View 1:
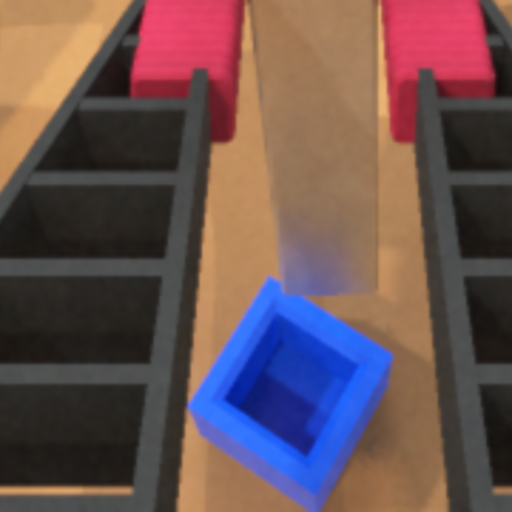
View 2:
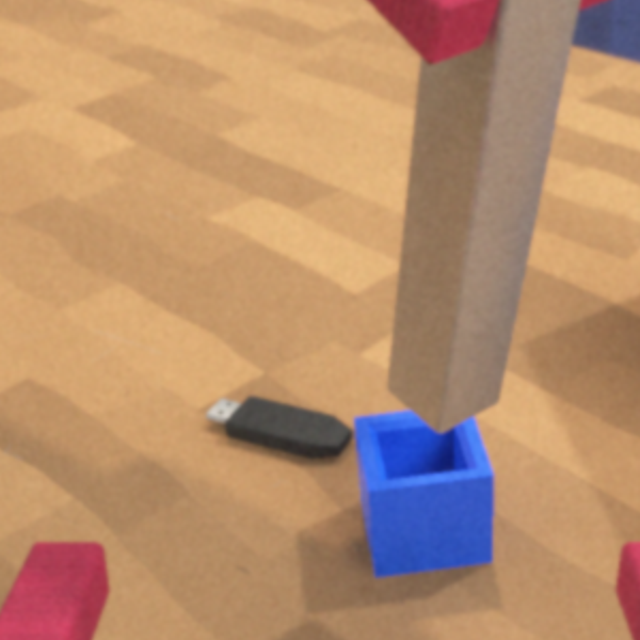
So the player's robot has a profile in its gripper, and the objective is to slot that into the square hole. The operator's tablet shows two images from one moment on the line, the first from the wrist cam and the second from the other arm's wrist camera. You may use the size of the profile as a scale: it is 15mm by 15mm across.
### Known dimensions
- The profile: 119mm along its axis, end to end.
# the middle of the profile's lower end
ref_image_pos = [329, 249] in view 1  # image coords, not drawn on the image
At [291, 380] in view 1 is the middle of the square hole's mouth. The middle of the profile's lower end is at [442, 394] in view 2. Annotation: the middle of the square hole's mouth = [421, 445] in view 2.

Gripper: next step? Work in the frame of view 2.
Swing the profile's top 7.4° left and 6.6° farther from the camera, pivoting on its tip. Twist it 31.8° clockwise, as seen from its top. Shift the profile 4 mm left and 15 mm farther from the camera. Then push it straight in.
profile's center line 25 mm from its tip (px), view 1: [324, 165]
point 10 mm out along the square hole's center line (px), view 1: [289, 365]
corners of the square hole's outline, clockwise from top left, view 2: [375, 426], [453, 416], [469, 464], [386, 475]
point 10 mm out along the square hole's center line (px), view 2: [419, 405]
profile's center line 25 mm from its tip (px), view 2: [460, 279]
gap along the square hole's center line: 23 mm
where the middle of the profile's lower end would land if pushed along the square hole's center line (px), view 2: [445, 492]
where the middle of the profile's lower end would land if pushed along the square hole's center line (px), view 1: [329, 291]
